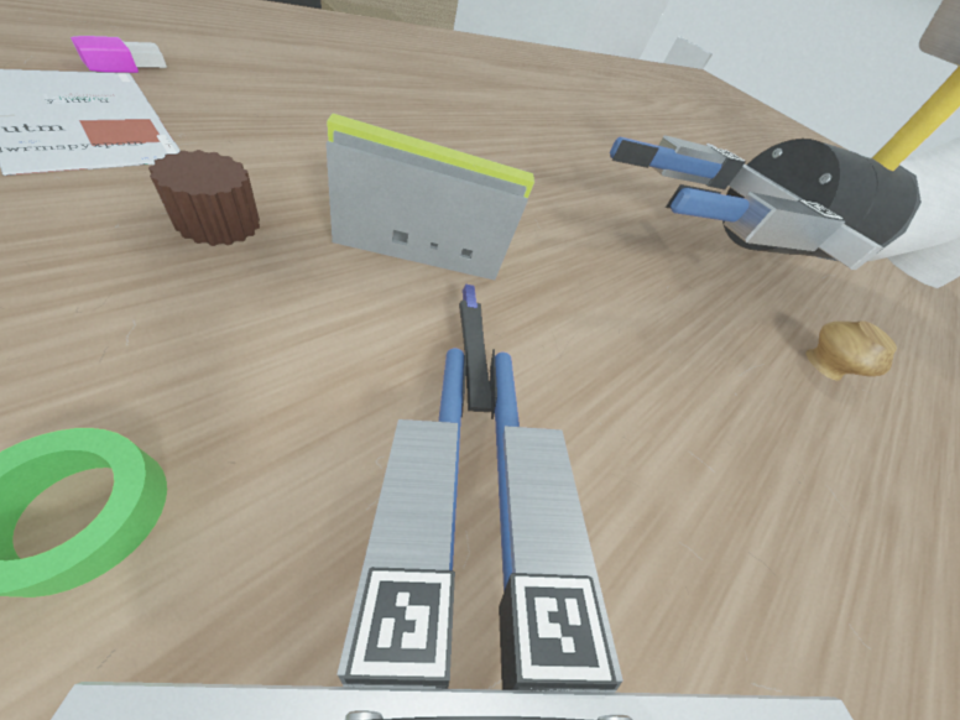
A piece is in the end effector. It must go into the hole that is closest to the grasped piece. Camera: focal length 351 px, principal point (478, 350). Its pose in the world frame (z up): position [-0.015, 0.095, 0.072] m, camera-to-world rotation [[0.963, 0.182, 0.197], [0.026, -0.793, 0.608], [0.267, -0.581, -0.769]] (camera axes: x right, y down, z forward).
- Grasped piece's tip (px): (468, 287)
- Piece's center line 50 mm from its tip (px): (478, 389)
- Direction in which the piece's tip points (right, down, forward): [-0.10, -0.85, 0.51]
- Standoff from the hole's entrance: 19.9 mm
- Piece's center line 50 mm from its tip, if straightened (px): (462, 382)

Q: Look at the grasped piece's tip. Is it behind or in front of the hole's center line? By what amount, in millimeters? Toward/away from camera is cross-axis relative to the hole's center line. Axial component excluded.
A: Behind, 3.1 mm

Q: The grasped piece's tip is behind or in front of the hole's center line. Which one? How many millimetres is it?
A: Behind, 3.1 mm

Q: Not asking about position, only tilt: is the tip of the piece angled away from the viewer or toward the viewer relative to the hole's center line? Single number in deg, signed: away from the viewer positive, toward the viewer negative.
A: -6

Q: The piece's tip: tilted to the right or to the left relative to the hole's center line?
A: Left

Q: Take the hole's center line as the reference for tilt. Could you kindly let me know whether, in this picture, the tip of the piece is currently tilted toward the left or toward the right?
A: The tip is tilted toward the left.

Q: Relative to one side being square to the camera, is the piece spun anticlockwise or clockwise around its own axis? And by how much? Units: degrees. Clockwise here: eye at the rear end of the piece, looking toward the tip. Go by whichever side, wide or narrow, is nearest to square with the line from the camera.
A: Unclear from this view: somewhere between 31° clockwise and 8° anticlockwise. A closer look or another angle would help.

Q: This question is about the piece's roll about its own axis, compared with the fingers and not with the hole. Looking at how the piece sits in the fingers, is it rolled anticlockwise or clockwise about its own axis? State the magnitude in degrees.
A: Hard to tell from this view: probably between 46° clockwise and 7° clockwise. I'd look again from closer, or from another side.

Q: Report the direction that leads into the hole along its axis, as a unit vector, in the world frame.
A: [0.00, 1.00, 0.00]

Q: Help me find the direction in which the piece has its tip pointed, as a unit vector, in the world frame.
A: [-0.15, 0.99, 0.08]

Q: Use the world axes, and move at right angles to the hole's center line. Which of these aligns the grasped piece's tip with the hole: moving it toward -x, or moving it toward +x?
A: -x

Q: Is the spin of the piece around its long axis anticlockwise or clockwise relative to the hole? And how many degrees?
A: Unclear from this view: probably between 38° clockwise and 0°. I'd look again from closer, or from another side.

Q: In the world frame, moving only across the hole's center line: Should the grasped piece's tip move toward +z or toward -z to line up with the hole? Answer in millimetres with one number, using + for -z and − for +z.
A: -2.7

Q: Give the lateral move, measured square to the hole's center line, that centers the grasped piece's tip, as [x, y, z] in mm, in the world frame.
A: [-2.4, 0.0, 2.7]
